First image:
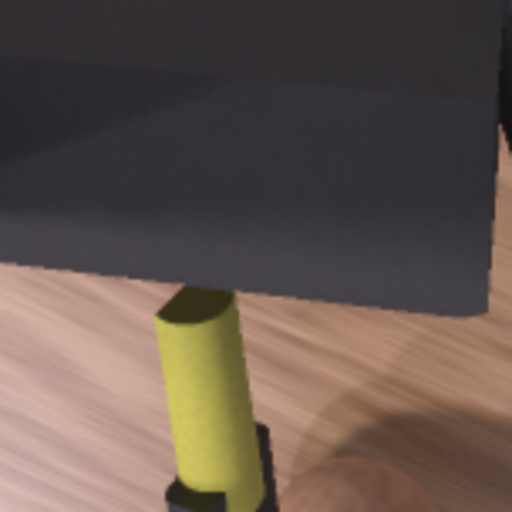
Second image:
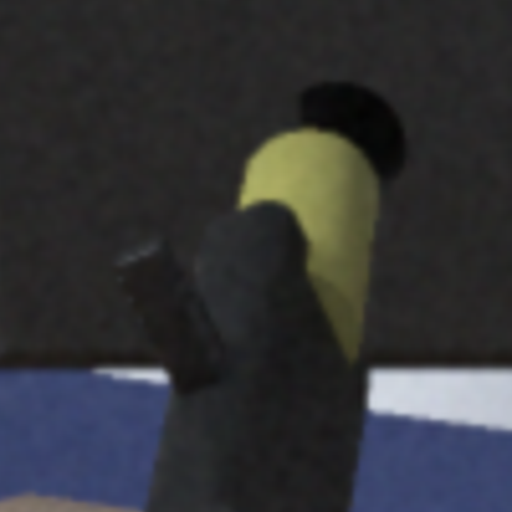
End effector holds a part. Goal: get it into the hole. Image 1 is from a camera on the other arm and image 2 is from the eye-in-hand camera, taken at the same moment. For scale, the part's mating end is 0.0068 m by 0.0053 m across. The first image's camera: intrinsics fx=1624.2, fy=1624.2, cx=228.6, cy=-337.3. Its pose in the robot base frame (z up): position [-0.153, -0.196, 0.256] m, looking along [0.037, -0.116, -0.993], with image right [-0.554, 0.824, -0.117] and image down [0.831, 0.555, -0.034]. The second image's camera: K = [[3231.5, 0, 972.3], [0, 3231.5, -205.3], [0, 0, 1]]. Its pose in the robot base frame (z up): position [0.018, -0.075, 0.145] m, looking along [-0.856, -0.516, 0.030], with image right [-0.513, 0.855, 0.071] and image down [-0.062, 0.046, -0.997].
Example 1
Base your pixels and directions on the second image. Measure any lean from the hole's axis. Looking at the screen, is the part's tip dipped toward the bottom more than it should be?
No
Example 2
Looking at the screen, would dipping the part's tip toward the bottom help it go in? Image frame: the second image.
Yes
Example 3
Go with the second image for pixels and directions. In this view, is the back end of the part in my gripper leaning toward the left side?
No
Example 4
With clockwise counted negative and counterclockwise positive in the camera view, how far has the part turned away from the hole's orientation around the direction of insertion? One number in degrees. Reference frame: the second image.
+21°
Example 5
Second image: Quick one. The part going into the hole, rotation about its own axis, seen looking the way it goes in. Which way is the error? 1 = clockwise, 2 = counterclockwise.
2
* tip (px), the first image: x=193, y=299
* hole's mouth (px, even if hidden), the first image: x=193, y=206
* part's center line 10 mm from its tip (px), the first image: x=210, y=410
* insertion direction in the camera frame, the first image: [0.01, -0.98, -0.18]
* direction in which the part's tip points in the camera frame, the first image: [-0.13, -0.97, -0.21]
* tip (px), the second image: x=309, y=192
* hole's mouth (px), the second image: x=339, y=145
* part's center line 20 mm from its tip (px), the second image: x=279, y=357
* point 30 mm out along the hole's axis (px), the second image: x=206, y=348
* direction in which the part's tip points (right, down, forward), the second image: [-0.13, -0.24, 0.96]
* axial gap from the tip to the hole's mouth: 8 mm
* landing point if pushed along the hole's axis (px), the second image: x=339, y=146
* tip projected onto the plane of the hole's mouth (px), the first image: x=193, y=206
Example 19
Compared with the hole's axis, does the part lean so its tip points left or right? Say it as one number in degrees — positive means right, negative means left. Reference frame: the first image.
-8
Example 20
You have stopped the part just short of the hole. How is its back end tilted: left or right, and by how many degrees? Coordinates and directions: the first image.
Right, 8°
